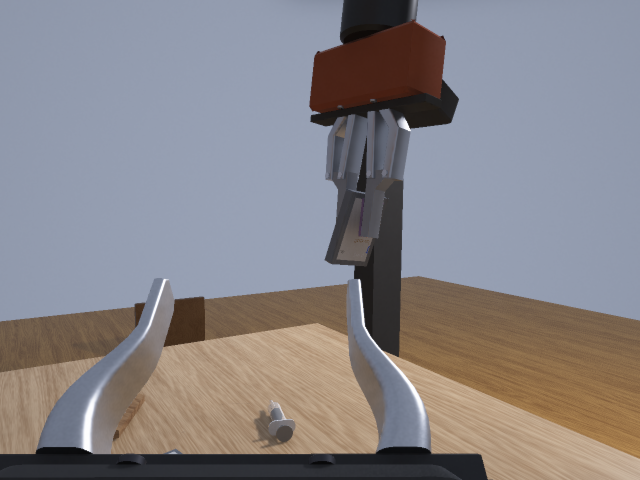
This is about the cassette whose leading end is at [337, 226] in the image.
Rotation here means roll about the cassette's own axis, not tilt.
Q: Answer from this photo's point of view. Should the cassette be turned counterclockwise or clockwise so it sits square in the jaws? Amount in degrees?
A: counterclockwise, 15.9°
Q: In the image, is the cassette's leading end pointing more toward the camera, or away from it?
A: toward
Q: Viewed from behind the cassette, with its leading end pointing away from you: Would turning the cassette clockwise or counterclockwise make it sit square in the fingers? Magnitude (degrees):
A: clockwise, 15.9°
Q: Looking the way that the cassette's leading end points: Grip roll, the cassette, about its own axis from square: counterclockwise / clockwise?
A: counterclockwise
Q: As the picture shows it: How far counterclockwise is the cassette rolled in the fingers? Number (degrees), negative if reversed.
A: -15.9
